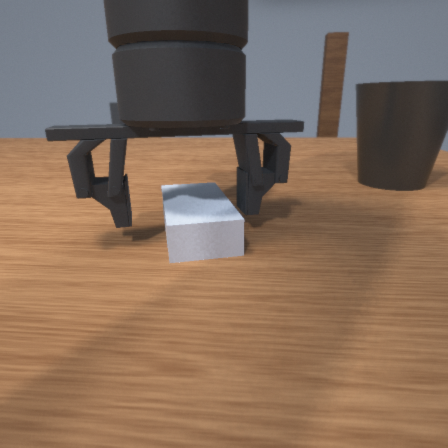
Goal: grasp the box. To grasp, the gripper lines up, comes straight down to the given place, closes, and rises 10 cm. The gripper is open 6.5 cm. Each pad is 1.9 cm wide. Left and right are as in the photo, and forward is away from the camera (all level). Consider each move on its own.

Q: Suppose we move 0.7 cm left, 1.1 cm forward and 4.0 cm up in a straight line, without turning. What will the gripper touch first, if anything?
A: Nothing

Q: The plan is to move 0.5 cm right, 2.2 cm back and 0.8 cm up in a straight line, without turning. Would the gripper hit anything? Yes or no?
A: No

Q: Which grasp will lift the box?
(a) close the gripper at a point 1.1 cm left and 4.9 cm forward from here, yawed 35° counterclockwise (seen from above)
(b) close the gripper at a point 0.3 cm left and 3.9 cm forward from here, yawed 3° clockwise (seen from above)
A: (b)

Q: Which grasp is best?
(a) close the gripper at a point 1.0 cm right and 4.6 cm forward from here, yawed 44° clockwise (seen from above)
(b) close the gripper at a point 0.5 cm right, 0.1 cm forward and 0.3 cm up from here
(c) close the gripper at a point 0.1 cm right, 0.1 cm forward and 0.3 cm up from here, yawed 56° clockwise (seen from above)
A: (b)

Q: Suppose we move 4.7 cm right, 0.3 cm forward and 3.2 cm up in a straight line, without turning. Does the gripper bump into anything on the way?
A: No

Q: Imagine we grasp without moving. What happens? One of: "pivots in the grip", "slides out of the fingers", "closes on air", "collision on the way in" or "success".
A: success

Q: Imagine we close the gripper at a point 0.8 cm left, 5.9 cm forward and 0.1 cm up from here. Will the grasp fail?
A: Yes.
